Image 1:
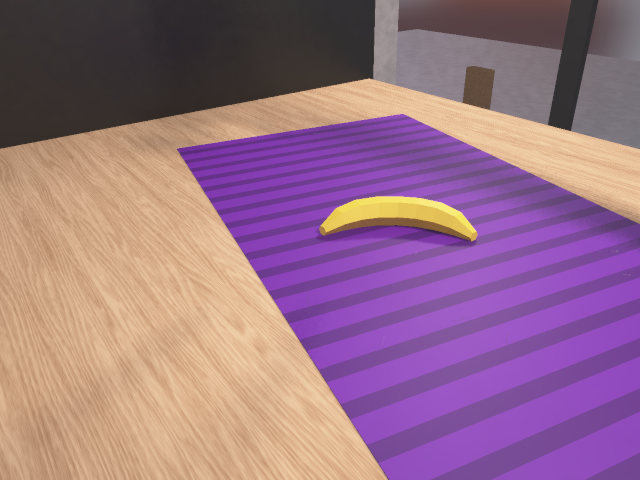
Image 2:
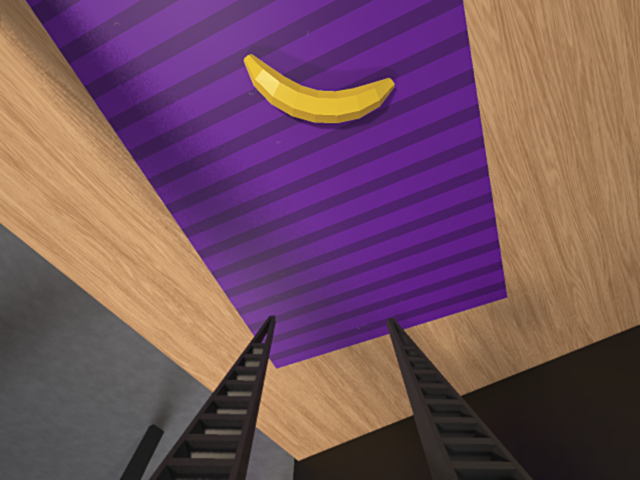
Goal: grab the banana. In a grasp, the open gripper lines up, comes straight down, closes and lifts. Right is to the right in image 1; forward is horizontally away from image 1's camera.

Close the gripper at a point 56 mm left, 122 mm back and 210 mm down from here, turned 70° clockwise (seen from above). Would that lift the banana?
Yes
